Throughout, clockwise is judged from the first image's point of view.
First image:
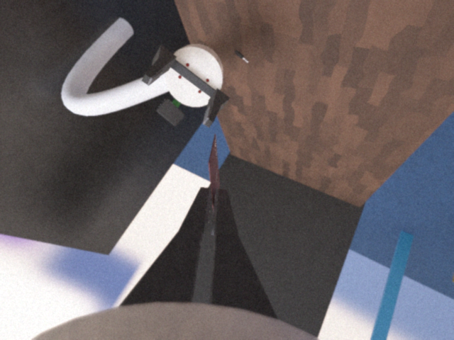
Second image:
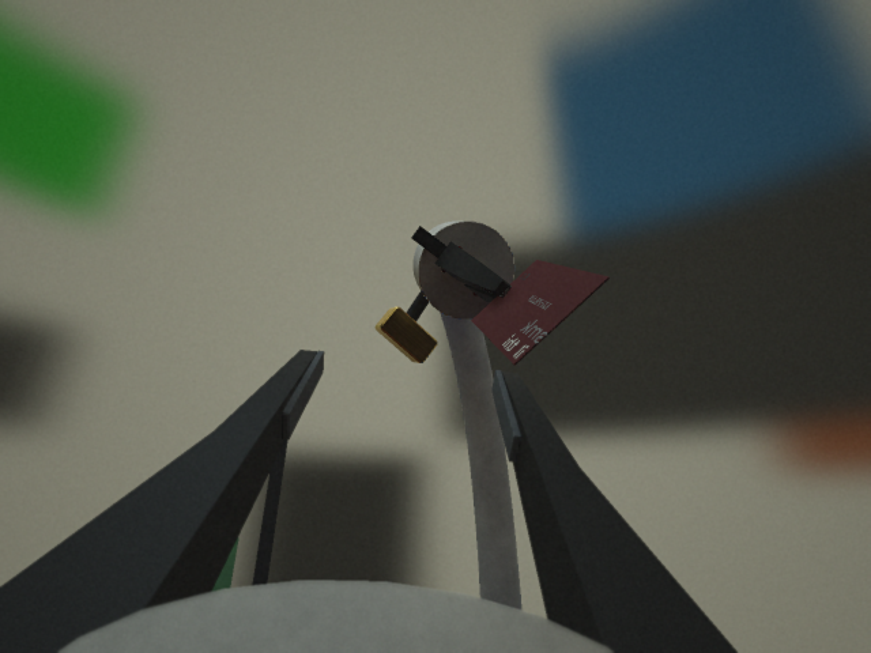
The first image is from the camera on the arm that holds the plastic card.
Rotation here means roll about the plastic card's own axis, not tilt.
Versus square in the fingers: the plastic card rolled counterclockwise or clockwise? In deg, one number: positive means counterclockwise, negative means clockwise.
10.7
